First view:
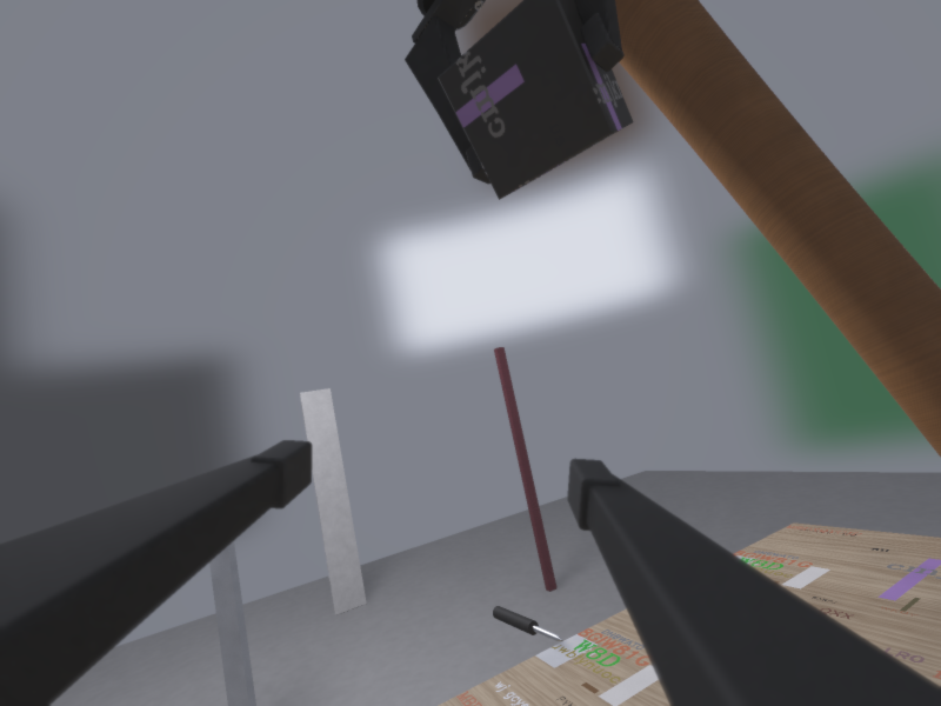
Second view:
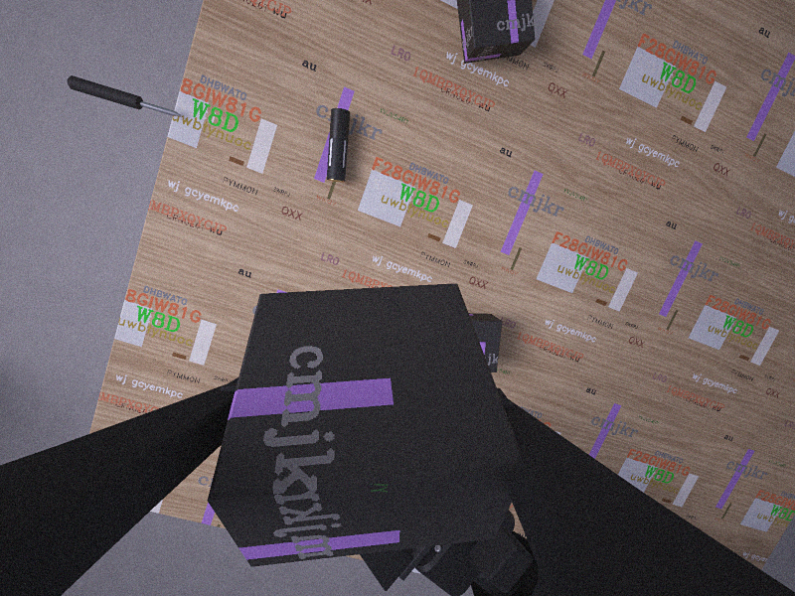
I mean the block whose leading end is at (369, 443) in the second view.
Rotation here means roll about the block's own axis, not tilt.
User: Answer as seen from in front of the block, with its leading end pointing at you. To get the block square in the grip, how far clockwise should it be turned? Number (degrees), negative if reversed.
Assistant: -10
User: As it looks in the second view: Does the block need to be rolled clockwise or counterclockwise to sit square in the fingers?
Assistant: clockwise
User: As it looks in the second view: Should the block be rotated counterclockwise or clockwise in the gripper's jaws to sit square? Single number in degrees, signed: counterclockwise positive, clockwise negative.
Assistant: -10
